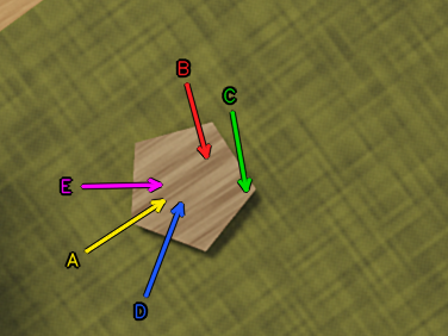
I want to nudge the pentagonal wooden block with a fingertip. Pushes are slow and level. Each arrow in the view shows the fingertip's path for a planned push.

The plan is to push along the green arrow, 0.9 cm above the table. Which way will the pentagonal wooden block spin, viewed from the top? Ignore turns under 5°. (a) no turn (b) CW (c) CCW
b
